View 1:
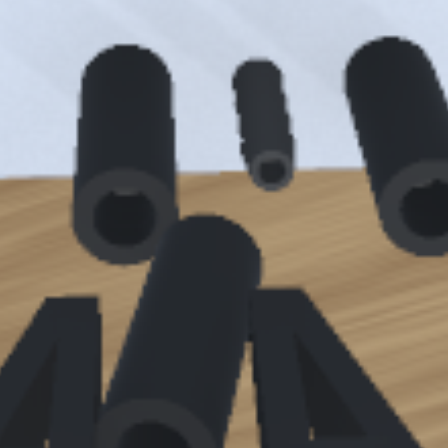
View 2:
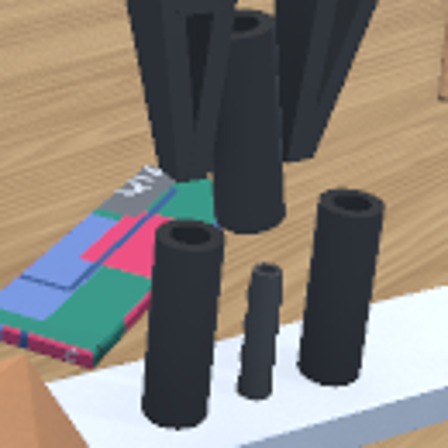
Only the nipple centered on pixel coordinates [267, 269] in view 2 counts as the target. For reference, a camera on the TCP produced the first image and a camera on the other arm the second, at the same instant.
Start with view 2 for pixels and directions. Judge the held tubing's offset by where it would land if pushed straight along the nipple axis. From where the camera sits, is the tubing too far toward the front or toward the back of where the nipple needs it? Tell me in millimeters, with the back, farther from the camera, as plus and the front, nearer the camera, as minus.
-6.9 mm

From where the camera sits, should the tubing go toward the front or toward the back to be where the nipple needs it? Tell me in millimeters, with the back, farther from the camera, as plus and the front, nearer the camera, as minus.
+6.9 mm

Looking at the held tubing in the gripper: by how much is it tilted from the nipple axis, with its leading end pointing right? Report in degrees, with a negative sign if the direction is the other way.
8.6

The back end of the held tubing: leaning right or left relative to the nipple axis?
Left

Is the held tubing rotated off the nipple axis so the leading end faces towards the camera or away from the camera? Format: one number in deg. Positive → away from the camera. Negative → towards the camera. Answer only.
5.9

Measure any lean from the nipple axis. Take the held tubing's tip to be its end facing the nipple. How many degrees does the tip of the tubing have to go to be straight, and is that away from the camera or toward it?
5.9°, toward the camera
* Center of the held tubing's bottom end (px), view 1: (209, 261)
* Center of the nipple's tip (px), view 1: (271, 171)
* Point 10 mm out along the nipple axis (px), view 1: (279, 217)
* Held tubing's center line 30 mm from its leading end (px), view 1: (157, 445)
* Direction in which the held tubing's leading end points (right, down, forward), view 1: [0.17, -0.25, 0.95]
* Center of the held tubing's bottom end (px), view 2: (250, 217)
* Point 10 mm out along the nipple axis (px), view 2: (274, 212)
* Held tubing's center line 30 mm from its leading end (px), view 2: (237, 33)
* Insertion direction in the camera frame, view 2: [-0.06, 0.92, 0.39]
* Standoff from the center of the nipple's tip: 12.1 mm
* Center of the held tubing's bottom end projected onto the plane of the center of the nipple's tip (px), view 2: (242, 287)
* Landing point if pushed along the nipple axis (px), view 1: (204, 202)
